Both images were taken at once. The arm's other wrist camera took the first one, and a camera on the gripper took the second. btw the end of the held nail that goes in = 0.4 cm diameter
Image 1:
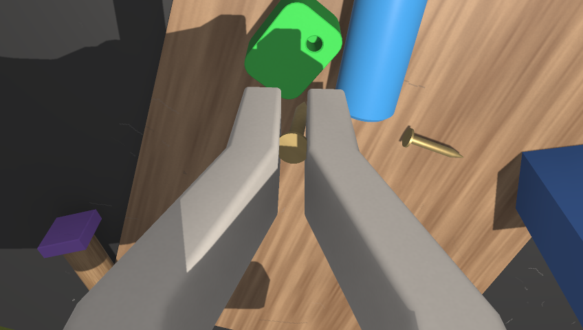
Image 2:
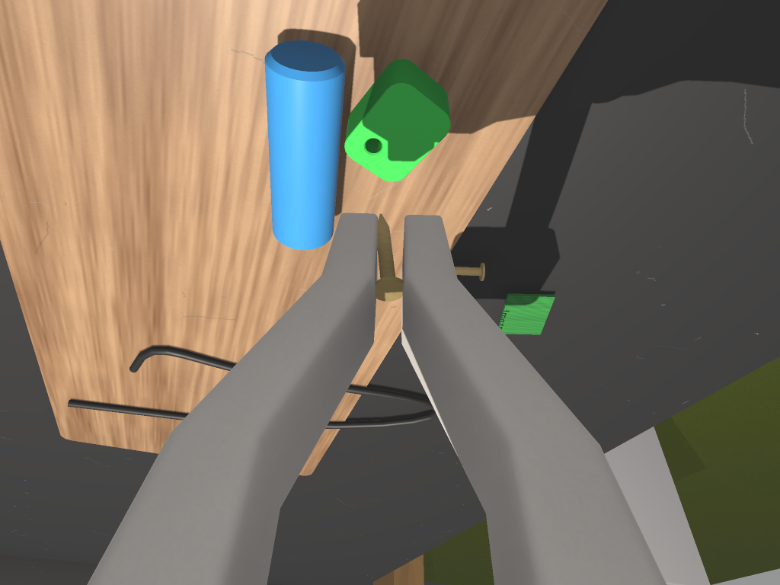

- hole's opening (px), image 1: [314, 44]
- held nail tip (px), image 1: [304, 102]
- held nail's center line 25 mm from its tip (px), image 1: [294, 142]
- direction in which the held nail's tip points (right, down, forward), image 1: [0.12, -0.52, 0.85]
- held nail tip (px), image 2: [380, 214]
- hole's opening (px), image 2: [373, 146]
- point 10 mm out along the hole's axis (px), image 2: [372, 163]
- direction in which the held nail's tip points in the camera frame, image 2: [-0.09, -0.78, 0.62]
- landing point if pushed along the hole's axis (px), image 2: [384, 138]
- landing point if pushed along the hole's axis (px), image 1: [303, 52]

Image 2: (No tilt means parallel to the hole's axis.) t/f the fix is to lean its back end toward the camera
true

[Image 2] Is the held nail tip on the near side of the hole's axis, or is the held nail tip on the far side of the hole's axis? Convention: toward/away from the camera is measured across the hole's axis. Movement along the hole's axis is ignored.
near side

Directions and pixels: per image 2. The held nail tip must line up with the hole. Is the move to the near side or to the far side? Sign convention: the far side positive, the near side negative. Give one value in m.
+0.0034

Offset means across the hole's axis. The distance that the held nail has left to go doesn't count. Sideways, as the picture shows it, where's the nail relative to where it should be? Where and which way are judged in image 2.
Too far right

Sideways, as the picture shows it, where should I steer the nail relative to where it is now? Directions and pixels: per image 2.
Further left
